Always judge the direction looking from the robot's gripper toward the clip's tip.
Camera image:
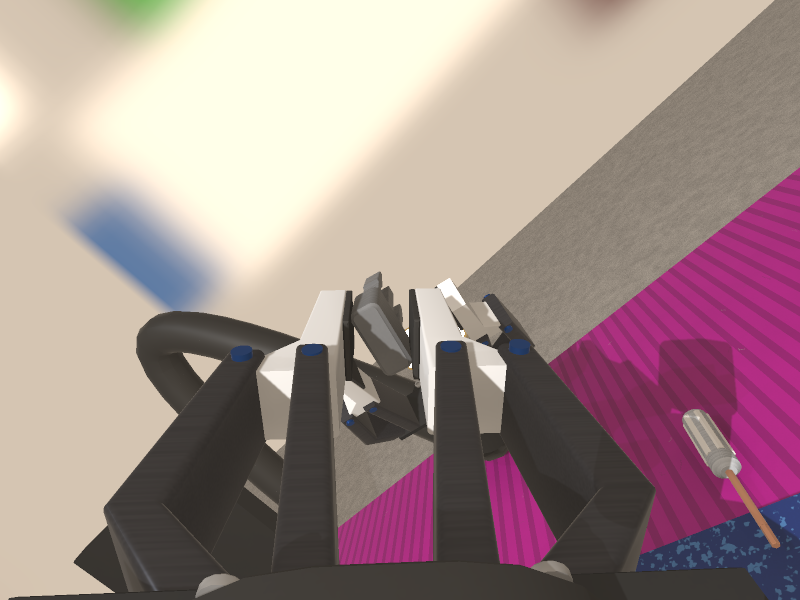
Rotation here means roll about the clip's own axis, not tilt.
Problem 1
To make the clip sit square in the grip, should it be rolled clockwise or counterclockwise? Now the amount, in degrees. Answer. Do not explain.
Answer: Clockwise, 29.2°
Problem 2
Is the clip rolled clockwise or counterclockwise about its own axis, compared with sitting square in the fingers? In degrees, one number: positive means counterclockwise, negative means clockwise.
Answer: 29.2
